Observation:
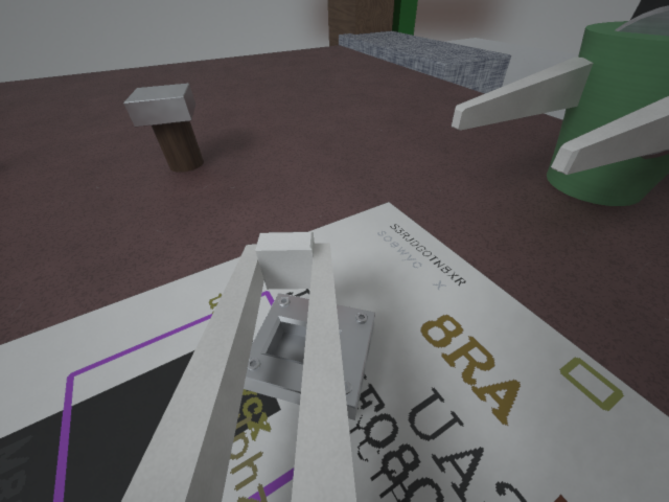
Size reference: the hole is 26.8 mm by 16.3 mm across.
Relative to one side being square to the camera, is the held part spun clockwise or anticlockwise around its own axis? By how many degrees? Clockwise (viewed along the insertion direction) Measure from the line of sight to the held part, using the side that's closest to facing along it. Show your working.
Across its leading end, its midline runs from [270, 281] to [315, 280]
Square to the camera, that would run from [270, 285] to [314, 276]
So it's rolled about 14° clockwise
Answer: Clockwise, 14°
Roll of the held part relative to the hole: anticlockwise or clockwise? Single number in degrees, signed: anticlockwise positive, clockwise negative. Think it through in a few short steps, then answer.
Across its leading end, its midline runs from [270, 281] to [315, 280]
Matched to the hole, that would run from [272, 277] to [314, 285]
So it's rolled about 15° anticlockwise
Answer: 15
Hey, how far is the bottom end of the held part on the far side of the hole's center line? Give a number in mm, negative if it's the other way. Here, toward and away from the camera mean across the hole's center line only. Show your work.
Leading end at [293, 281], hole at [301, 341]
Gap along the axis ≈ 21.2 mm
Pushed straight in, it lands at [298, 311]
Its miss has a component of 29.7 px further from the camera
Scale that way ≈ 1.91 px/mm
Offset = 29.7 / 1.91 = 15.5 mm
Answer: 15.5
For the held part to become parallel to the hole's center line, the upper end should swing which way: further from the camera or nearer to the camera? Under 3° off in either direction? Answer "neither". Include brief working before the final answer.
If it were straight, the held part would be seen about 43° from end-on
It's seen about 41° from end-on
Its upper end leans 43 - 41 = 2° nearer to the camera, so its leading end points further from the camera
Answer: neither
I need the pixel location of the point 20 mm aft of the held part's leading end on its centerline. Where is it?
[286, 246]
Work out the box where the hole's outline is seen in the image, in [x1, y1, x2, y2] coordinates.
[264, 319, 337, 366]
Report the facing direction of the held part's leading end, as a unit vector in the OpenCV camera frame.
[0.03, 0.72, 0.70]
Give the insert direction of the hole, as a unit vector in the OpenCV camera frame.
[0.03, 0.74, 0.68]
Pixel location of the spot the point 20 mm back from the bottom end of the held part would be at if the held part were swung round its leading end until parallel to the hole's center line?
[286, 244]
